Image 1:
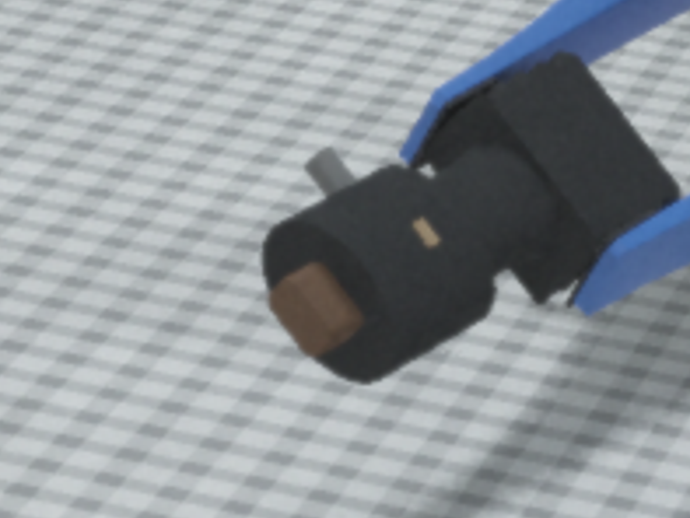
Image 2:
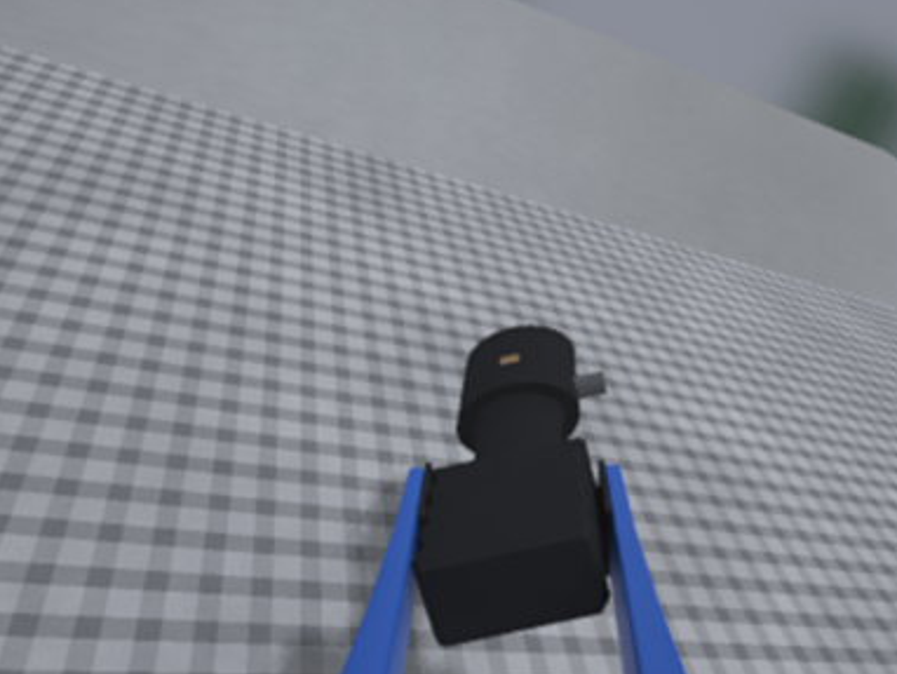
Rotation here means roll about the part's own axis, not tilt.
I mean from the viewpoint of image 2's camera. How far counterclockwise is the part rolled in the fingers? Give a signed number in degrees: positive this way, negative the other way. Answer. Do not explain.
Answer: 14
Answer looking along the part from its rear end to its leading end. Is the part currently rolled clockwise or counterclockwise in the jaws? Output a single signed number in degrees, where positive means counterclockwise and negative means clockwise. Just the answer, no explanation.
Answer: 14
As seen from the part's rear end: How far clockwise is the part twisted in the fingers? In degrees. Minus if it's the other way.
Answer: -14
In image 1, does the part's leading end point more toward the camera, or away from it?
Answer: Toward
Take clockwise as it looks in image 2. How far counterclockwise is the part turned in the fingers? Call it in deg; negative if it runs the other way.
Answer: 14
